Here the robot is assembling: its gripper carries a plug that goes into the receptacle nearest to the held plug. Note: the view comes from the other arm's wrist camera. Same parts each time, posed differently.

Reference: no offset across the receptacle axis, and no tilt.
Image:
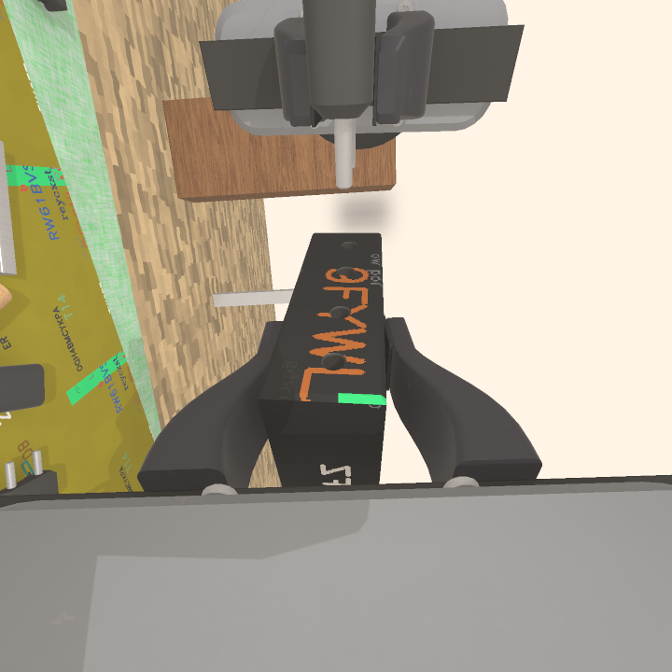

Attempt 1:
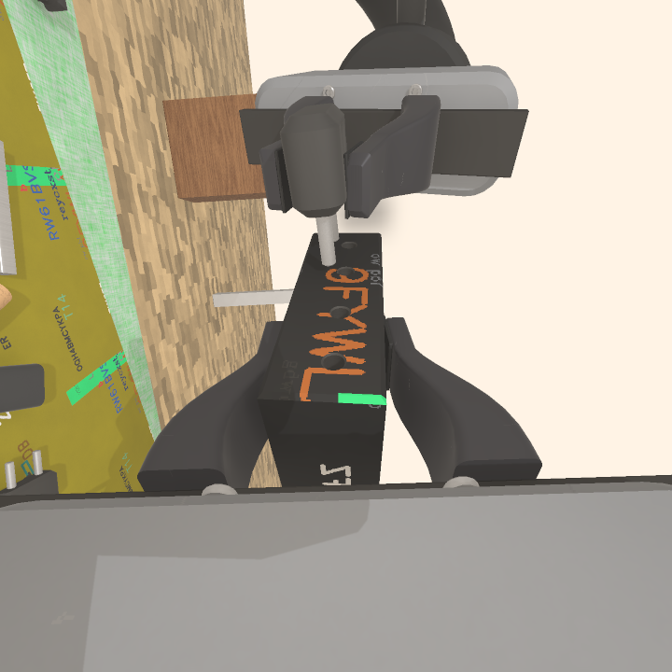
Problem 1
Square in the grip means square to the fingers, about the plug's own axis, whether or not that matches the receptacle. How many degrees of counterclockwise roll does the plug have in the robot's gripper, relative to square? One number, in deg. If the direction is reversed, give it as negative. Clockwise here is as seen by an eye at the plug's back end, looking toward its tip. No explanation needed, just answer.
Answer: 15.7
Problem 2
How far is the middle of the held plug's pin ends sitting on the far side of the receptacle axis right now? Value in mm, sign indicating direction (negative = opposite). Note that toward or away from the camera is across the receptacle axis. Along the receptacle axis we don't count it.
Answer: -1.5
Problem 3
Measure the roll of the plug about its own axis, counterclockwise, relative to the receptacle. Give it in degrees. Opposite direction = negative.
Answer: 2.0
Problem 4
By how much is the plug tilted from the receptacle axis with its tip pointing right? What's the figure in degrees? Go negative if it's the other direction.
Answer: 3.9
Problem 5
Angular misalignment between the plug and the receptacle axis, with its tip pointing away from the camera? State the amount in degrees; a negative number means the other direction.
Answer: -2.8
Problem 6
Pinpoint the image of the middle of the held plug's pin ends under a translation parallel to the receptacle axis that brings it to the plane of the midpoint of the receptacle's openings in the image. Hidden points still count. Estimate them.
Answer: [331, 259]
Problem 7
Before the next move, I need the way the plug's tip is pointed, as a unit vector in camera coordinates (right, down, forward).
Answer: [0.11, 0.79, 0.60]

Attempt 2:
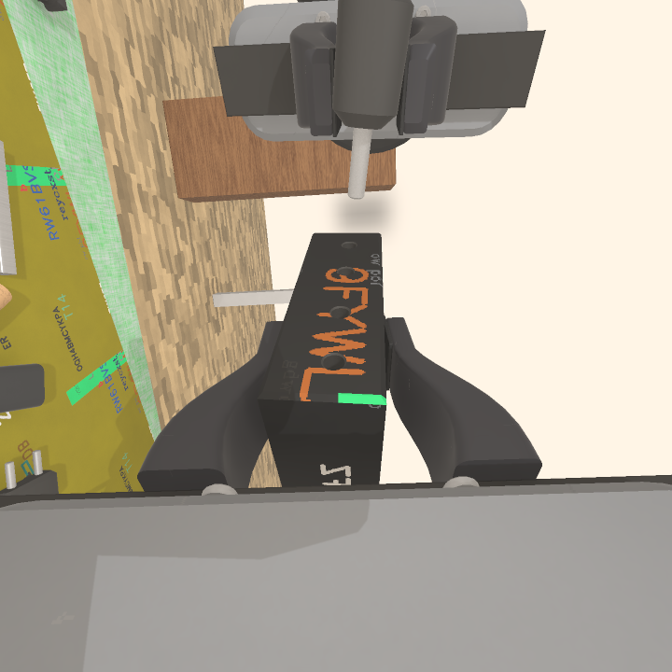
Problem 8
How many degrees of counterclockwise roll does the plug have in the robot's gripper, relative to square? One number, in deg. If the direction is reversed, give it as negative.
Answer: 0.1
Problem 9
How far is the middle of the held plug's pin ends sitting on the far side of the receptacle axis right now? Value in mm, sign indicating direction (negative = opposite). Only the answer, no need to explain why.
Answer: -4.0
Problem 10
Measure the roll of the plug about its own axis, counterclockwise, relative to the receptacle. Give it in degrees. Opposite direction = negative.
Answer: 0.0
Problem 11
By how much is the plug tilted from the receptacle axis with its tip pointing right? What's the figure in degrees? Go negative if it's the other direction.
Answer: -6.2
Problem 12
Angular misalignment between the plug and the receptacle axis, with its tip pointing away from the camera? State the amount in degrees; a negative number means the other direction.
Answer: -1.0
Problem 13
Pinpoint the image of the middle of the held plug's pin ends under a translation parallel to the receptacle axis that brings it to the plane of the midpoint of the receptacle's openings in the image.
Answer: [356, 262]
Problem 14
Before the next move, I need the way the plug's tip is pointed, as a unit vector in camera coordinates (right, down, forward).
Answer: [-0.07, 0.77, 0.63]

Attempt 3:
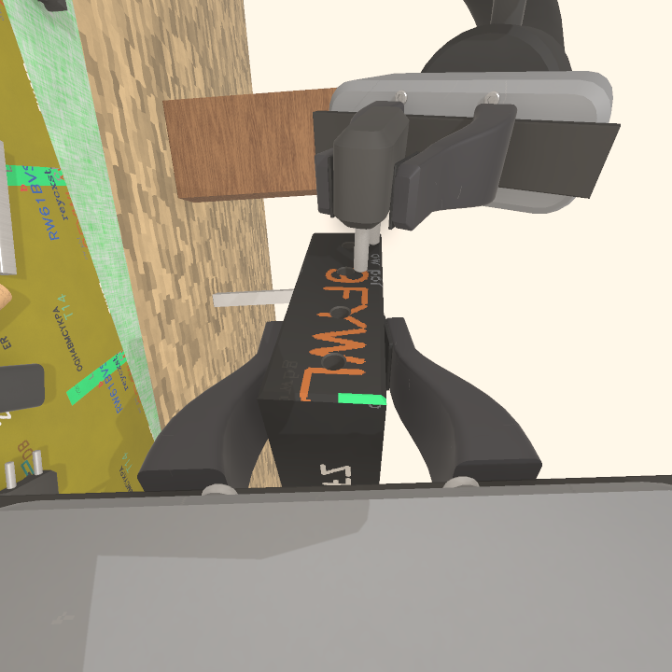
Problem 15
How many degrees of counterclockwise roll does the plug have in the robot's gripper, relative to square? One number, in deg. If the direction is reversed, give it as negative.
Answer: 15.4
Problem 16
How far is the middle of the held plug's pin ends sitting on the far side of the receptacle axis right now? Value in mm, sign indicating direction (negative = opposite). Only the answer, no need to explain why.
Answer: -0.8
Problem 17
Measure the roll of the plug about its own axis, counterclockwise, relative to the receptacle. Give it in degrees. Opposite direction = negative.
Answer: -11.5
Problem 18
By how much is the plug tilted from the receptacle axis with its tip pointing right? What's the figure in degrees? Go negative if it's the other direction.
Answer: -2.1
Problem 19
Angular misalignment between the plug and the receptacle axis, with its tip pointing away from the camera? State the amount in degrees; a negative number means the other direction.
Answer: 2.2
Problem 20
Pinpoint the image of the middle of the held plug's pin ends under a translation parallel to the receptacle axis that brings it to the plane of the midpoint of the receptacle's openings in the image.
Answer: [366, 258]
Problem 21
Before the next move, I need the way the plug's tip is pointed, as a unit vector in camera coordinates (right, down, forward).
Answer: [0.00, 0.74, 0.67]

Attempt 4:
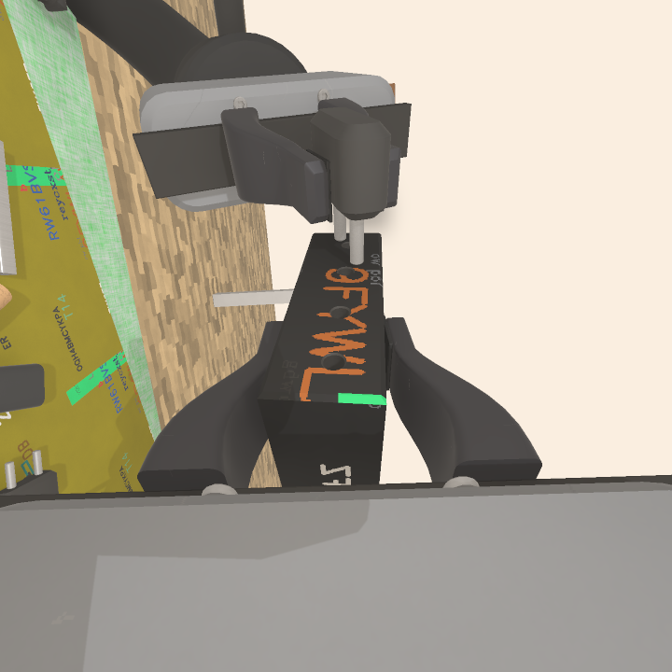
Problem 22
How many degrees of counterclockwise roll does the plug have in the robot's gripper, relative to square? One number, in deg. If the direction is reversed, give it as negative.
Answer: -8.7
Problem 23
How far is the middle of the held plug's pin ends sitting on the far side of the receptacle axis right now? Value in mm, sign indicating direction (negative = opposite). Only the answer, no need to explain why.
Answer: 3.1
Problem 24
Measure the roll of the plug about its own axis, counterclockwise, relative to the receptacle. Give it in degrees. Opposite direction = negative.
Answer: 20.7
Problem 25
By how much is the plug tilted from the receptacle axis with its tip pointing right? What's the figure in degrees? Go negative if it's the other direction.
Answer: 0.0
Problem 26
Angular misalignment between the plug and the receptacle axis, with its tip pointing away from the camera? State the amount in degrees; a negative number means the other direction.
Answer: 0.0
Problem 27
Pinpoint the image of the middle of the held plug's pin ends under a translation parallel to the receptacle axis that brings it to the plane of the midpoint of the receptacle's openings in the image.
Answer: [348, 253]
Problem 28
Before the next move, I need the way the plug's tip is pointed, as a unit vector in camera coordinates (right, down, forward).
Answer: [0.04, 0.77, 0.64]

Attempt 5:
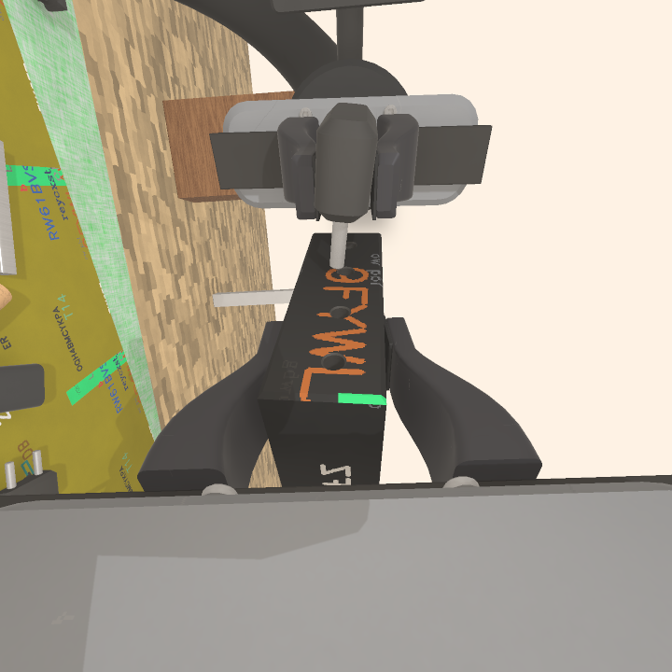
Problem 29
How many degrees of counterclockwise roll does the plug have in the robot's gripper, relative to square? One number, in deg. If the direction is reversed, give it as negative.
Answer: -1.7
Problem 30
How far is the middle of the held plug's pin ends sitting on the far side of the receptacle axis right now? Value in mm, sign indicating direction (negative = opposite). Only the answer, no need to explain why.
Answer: -2.1
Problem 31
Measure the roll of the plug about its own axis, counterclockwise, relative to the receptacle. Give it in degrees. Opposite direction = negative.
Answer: 1.1
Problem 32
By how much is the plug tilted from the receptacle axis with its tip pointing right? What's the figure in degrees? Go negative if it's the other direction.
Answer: -6.3
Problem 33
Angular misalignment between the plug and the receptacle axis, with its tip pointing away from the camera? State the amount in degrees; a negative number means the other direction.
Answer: 0.0
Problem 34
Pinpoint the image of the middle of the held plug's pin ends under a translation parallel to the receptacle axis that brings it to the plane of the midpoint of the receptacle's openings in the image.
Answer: [338, 260]
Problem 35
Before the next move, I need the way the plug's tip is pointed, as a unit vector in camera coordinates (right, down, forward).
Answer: [-0.07, 0.76, 0.64]

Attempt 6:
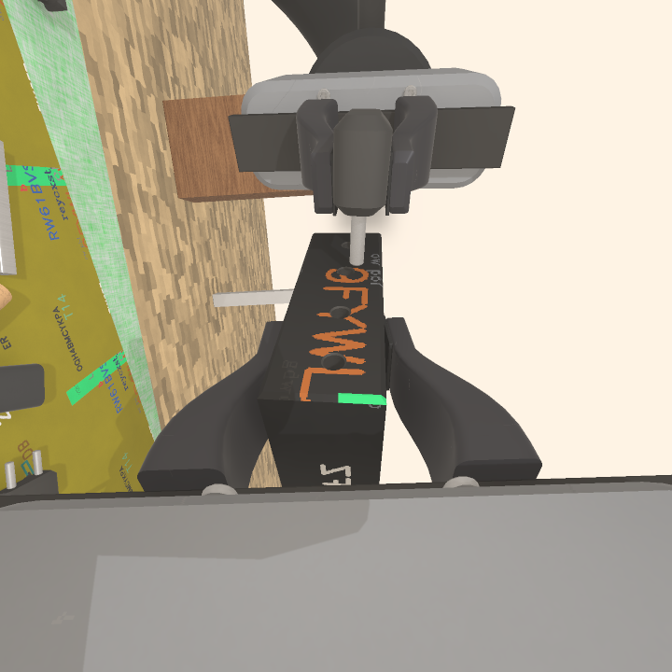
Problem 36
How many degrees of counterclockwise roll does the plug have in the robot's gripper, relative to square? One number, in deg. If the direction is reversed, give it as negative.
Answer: 0.1
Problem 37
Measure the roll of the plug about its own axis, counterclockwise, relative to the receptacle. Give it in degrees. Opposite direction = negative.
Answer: 0.0
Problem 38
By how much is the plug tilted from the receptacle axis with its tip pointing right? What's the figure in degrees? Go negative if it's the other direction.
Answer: -2.7
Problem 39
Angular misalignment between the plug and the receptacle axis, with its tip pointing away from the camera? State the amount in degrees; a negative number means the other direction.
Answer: -4.2
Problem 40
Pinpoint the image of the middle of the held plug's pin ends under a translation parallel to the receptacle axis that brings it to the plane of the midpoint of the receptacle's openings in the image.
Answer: [357, 256]
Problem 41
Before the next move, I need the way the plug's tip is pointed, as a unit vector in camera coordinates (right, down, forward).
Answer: [-0.01, 0.81, 0.59]
